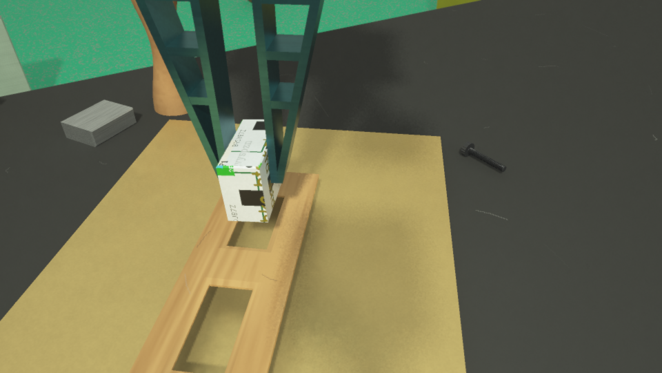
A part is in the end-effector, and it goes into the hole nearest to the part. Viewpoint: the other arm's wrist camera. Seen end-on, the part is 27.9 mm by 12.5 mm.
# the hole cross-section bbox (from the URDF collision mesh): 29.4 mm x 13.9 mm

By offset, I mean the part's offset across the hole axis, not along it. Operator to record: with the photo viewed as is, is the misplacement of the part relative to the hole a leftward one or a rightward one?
Rightward
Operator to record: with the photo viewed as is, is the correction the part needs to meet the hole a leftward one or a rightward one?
Leftward
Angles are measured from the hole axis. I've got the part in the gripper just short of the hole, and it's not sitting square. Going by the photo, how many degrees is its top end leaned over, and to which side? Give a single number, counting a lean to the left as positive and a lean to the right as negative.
3°
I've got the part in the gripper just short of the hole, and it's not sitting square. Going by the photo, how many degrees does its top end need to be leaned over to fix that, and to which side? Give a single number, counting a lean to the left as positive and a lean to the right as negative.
-3°
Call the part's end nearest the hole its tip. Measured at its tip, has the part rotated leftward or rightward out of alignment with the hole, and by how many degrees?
Rightward, 3°
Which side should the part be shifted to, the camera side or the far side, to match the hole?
The far side, 7.4 mm.
